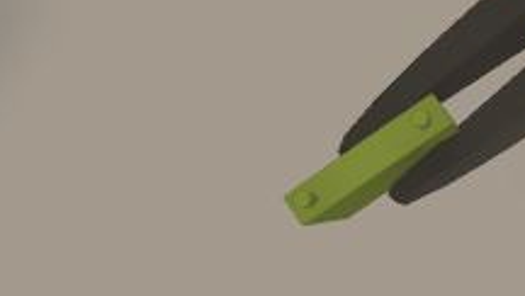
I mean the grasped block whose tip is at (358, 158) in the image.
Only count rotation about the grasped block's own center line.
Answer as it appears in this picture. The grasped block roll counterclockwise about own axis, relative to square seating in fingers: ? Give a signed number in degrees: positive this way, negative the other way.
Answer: -17

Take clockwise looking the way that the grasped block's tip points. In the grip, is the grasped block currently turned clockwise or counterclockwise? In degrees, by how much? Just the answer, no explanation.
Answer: Counterclockwise, 17°

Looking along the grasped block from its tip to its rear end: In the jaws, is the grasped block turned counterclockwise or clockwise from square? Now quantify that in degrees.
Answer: Clockwise, 17°
